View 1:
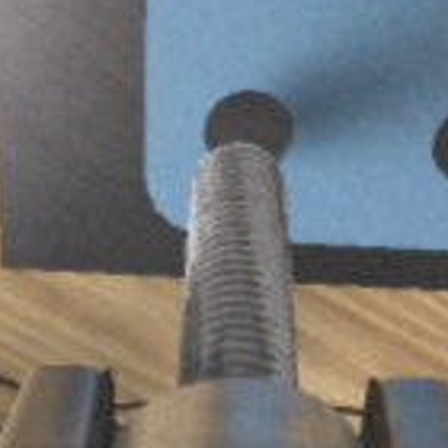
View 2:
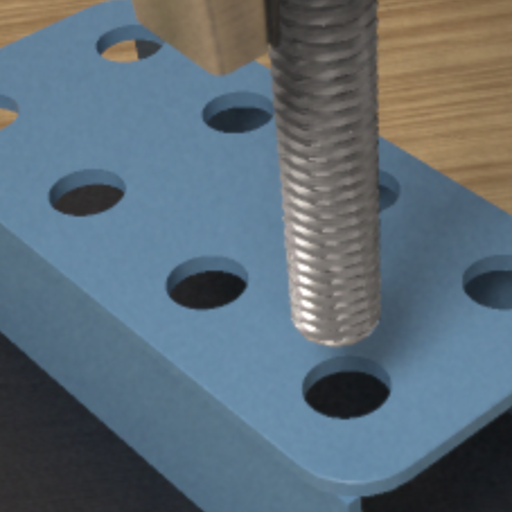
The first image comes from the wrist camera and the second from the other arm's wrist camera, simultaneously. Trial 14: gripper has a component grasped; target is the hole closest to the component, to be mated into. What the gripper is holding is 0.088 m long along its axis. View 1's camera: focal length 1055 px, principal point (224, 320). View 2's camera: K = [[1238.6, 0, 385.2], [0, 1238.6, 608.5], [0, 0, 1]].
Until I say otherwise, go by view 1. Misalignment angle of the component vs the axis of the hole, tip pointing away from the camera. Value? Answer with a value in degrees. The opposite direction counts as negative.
-2
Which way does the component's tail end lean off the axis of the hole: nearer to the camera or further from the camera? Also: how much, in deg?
2° further
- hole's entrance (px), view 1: (249, 133)
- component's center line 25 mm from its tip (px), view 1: (238, 261)
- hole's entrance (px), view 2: (346, 386)
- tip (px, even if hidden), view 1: (238, 182)
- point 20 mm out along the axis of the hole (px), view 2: (340, 303)
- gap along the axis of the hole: 18.6 mm
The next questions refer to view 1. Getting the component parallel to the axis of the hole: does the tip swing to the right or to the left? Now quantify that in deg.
0°
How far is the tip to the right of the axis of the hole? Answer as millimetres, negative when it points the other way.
-1.9
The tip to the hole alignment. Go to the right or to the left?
right
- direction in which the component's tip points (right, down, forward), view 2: [0.00, 0.57, 0.82]
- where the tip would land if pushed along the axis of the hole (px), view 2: (342, 394)
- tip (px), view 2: (336, 316)
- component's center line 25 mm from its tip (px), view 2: (330, 197)
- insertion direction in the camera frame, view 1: [0.01, -0.56, 0.83]
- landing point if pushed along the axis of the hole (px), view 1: (239, 137)
